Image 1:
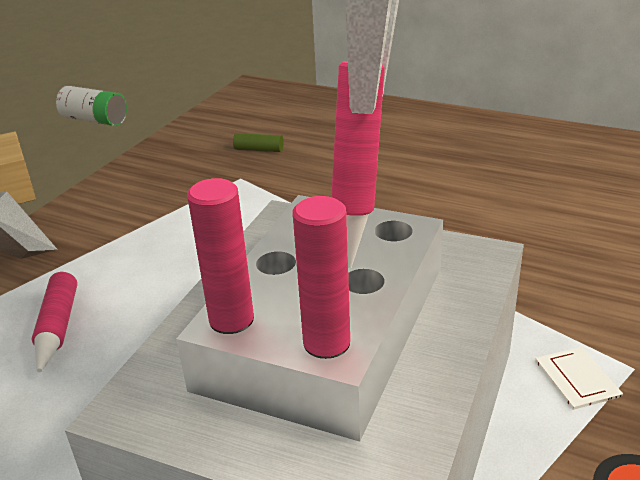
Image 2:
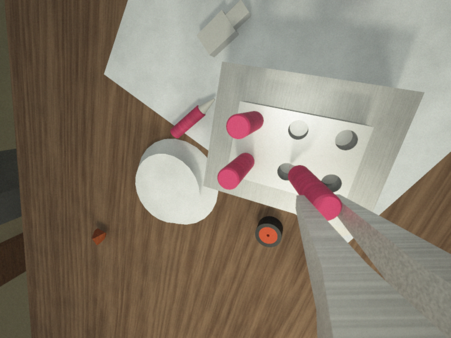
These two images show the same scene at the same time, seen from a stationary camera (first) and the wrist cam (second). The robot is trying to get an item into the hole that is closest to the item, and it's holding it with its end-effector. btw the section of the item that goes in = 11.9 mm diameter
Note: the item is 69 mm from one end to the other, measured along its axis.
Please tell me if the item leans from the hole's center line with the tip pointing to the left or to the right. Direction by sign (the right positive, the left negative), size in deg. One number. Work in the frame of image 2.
-18
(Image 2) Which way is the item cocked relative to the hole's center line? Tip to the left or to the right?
left
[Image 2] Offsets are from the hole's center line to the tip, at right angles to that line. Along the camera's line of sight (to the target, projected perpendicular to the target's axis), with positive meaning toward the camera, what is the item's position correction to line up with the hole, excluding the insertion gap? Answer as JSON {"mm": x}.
{"mm": -6}
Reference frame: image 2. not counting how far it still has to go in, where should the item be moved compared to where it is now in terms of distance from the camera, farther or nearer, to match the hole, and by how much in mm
farther, 6 mm
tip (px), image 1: [348, 266]
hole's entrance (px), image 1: [363, 281]
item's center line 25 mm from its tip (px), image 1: [353, 197]
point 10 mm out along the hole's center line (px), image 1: [363, 257]
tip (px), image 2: [290, 166]
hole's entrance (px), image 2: [286, 171]
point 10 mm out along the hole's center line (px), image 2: [285, 175]
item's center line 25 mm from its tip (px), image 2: [300, 177]
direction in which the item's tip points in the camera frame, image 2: [0.01, -0.31, 0.95]
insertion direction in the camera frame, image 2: [0.32, -0.26, 0.91]
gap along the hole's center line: 3 mm
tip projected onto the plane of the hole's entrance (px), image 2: [291, 165]
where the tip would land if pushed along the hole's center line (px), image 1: [348, 274]
